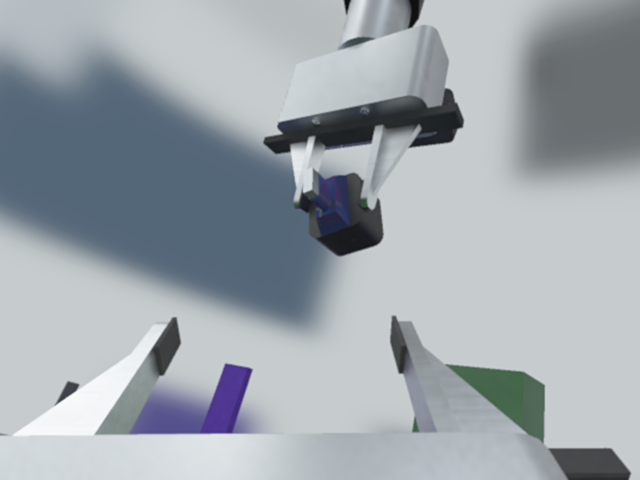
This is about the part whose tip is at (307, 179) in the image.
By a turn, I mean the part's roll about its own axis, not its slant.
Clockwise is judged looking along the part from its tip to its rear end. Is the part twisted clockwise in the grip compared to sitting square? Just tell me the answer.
no
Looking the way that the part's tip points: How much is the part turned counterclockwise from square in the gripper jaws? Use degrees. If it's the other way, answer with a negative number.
-19
